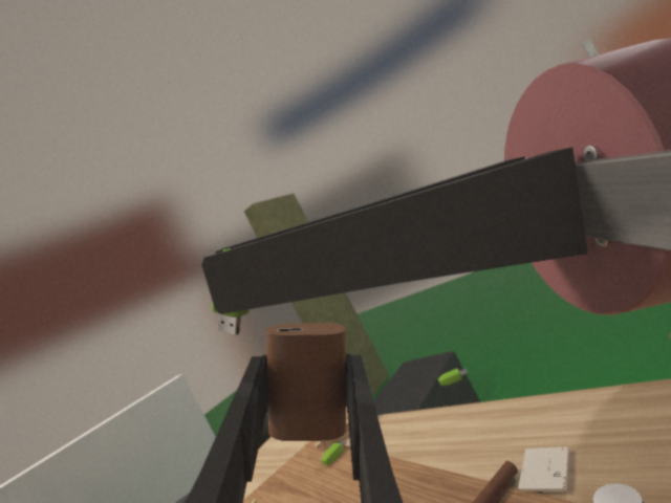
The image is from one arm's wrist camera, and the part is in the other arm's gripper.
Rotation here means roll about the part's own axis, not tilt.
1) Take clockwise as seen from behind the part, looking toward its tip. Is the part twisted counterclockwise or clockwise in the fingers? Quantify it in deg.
24.2° clockwise
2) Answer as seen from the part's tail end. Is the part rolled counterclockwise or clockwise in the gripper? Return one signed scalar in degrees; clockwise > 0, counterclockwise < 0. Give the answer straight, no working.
24.2
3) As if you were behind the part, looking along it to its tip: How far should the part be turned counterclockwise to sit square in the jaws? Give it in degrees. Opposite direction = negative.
24.2
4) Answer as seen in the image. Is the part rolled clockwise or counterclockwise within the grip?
clockwise
